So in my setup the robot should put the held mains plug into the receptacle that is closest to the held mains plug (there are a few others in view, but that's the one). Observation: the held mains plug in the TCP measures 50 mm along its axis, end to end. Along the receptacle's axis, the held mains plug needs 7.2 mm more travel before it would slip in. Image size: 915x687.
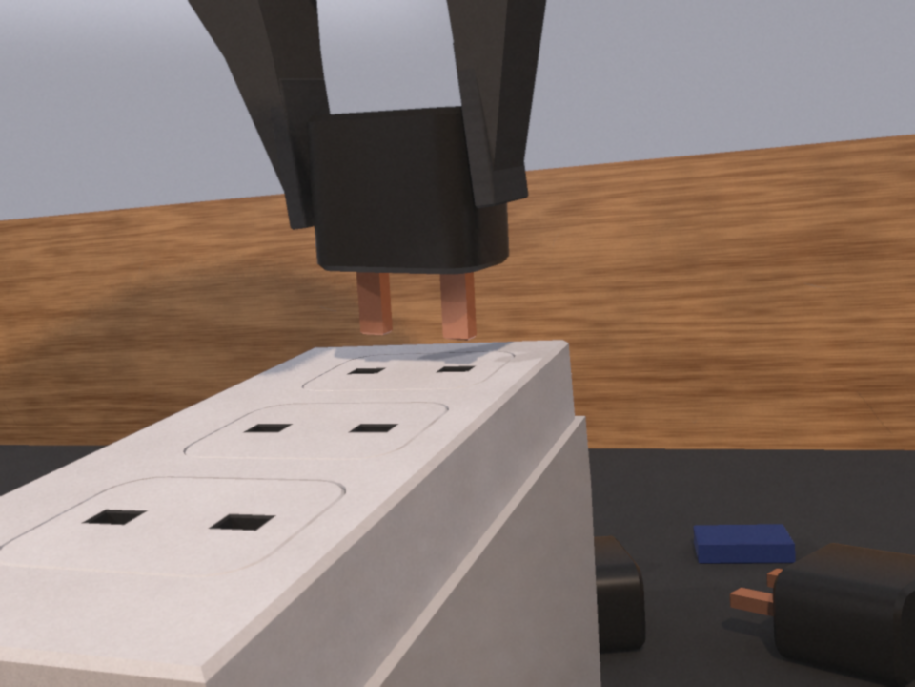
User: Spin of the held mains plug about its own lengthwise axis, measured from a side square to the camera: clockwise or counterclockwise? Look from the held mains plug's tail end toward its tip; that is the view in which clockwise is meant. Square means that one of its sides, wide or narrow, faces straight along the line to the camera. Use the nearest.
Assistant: Clockwise
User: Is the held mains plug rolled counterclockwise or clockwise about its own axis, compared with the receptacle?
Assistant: Clockwise
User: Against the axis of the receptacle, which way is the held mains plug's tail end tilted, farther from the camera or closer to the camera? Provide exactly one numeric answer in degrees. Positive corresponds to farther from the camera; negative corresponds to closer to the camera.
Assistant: -1
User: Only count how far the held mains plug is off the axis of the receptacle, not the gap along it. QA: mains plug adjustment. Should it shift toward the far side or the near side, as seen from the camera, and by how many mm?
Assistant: Near side, 2.2 mm
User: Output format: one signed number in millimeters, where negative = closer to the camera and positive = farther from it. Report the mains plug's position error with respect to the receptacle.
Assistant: 2.2
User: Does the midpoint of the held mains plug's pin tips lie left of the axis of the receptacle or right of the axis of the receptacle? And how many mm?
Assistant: 2.4 mm right
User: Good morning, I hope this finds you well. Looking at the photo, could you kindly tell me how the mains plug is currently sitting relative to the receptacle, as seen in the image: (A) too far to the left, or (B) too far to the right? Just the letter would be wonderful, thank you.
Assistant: B
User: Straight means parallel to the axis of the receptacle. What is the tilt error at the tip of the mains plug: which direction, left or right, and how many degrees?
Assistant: Left, 3°
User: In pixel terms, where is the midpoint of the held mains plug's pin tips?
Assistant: (417, 335)
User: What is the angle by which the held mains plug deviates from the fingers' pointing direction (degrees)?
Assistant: 6
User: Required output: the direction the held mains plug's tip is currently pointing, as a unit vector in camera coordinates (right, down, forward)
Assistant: [0.05, 0.98, 0.21]
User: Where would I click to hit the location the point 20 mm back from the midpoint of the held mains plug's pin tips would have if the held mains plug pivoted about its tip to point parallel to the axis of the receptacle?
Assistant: (407, 248)
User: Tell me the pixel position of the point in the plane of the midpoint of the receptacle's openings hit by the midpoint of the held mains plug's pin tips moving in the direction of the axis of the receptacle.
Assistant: (420, 366)
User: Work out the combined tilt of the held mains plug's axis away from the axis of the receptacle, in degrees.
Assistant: 3
